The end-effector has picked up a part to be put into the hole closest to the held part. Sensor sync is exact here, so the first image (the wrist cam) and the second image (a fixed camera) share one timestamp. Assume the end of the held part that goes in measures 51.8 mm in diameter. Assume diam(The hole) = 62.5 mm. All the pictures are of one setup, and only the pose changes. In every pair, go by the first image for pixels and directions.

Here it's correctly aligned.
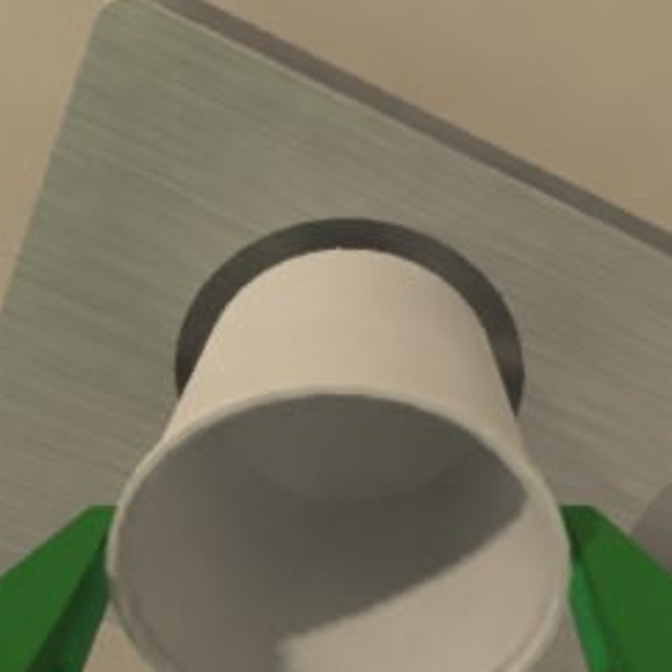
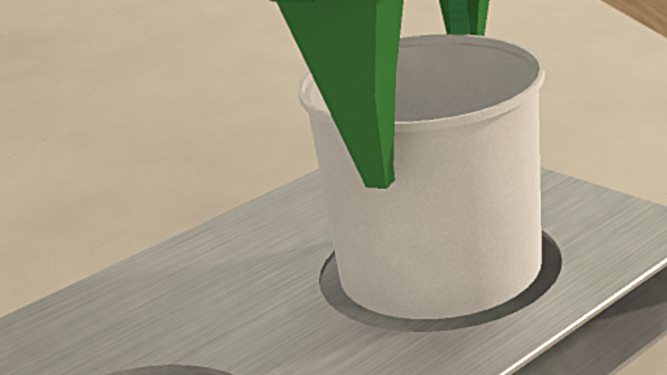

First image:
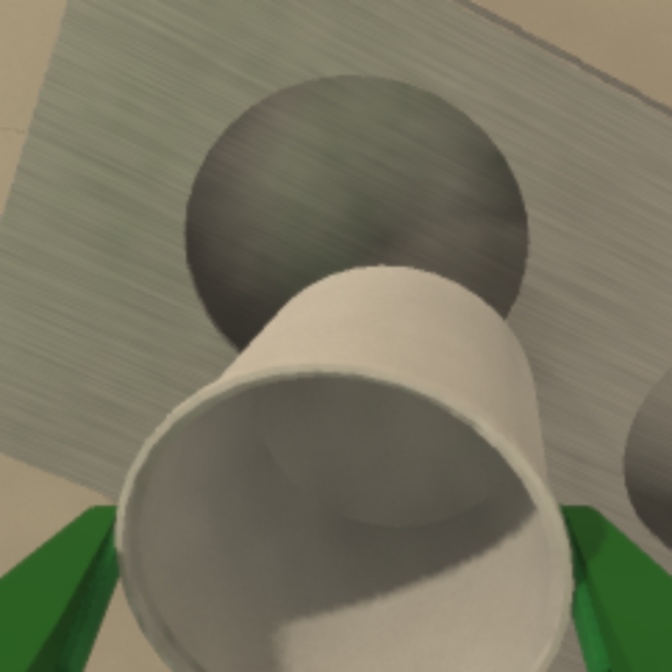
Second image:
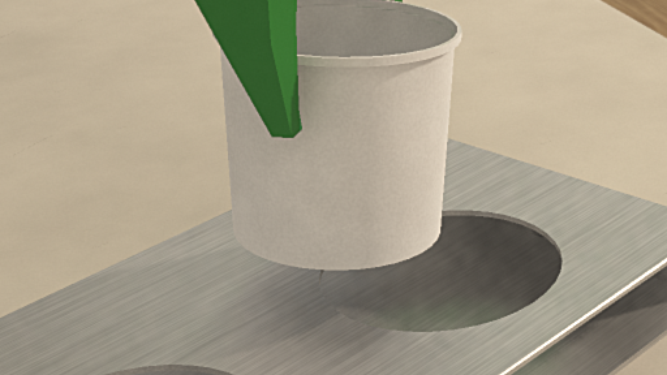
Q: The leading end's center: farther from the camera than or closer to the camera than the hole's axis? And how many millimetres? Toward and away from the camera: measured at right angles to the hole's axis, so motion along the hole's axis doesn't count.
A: 23.4 mm farther
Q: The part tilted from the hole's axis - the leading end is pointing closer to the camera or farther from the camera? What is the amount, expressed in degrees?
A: 4.9 degrees farther
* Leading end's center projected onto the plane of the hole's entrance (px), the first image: [391, 370]

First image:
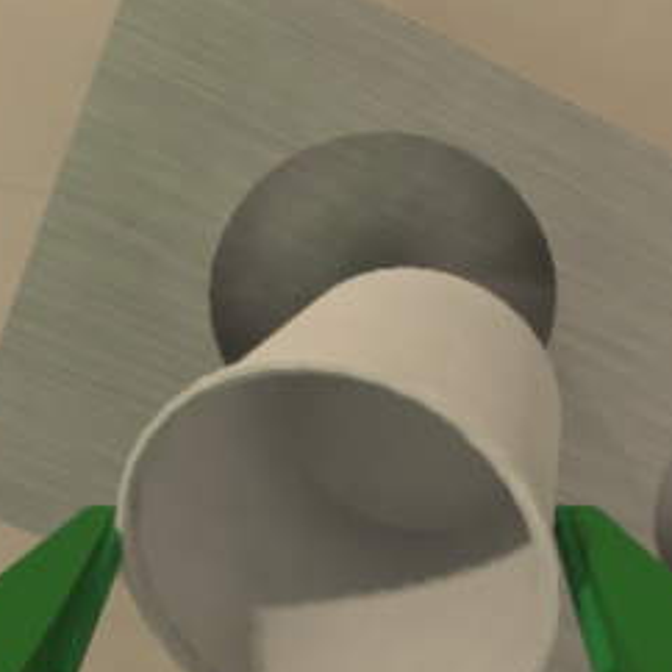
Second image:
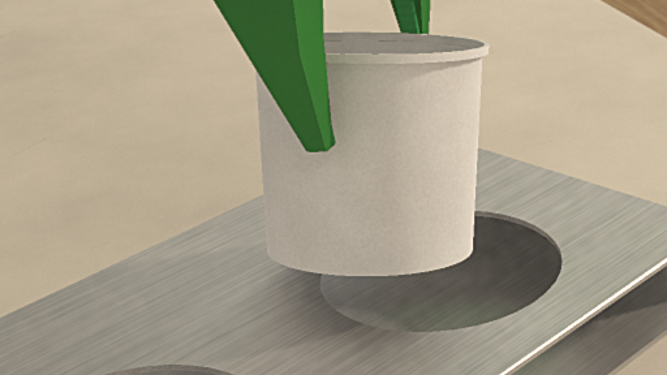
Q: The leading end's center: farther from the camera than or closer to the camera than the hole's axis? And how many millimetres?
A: 16.7 mm farther
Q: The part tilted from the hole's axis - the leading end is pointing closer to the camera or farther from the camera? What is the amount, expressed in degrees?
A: 1.8 degrees farther
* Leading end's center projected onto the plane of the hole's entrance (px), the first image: [412, 391]
